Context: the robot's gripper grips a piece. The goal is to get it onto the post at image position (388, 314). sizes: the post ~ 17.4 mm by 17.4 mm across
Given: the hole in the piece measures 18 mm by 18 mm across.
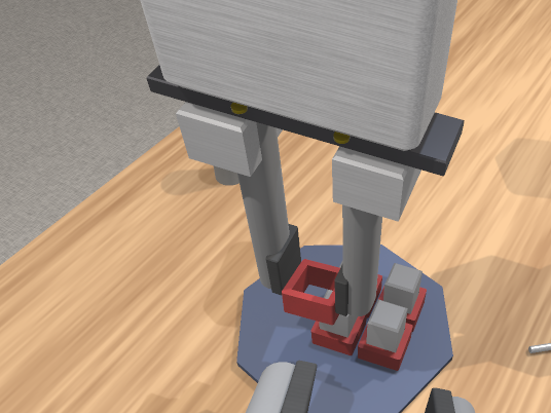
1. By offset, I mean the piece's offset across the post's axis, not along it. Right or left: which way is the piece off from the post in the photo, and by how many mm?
Left, 35 mm

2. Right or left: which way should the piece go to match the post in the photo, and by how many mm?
Right, 35 mm

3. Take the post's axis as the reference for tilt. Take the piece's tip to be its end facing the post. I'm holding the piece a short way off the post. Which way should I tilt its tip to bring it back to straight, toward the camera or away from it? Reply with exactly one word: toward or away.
away

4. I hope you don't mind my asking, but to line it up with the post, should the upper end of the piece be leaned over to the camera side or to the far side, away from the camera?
Camera side

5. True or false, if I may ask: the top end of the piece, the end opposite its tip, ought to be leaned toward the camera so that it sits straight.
True

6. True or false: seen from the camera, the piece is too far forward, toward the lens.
True

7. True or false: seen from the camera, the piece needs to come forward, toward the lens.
False
